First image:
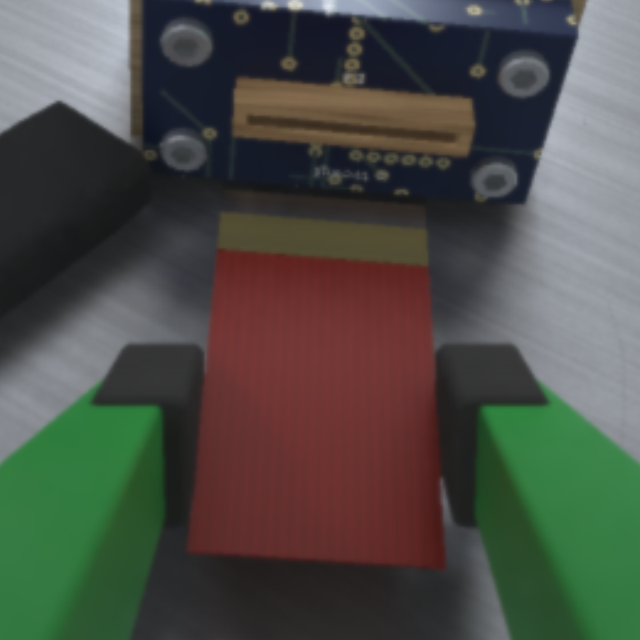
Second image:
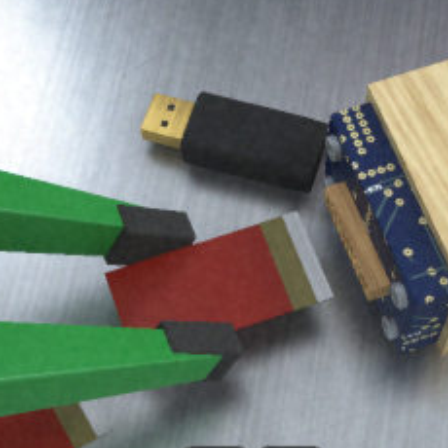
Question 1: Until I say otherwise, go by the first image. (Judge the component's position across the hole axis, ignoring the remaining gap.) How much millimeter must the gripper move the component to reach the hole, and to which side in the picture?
3.4 mm to the right
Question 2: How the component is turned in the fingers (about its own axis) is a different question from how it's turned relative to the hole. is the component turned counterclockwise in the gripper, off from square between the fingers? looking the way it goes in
no
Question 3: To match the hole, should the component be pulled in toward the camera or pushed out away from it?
Pulled in
